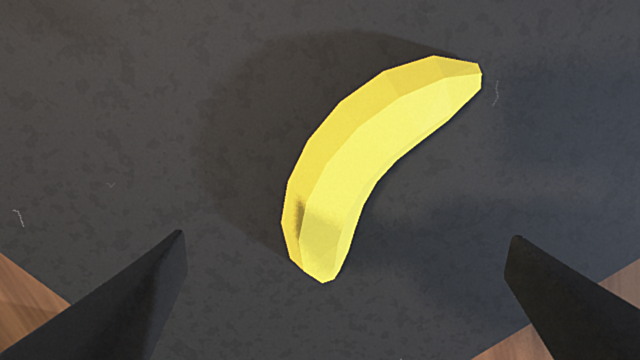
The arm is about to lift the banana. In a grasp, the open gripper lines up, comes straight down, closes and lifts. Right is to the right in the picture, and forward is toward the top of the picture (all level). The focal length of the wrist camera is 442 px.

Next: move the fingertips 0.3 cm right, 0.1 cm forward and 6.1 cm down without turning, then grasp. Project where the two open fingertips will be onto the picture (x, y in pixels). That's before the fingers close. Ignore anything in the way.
(233, 167) and (454, 171)

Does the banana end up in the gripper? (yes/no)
no
